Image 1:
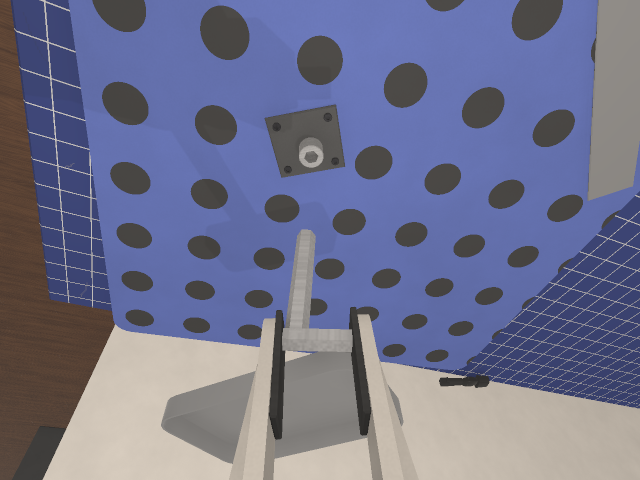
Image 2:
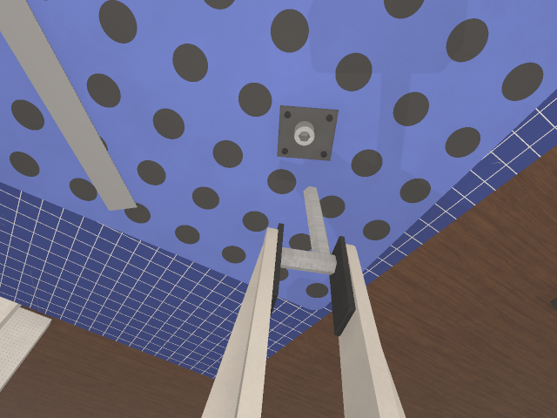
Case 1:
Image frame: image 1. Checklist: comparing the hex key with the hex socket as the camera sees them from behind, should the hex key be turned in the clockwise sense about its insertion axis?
No
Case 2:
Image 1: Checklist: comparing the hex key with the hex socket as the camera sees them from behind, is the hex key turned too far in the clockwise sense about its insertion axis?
Yes
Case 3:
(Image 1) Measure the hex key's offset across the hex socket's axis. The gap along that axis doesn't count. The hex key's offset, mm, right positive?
-3.3 mm
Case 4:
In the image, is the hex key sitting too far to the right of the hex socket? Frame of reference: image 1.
No
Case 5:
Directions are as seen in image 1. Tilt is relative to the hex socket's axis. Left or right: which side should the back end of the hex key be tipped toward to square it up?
Right
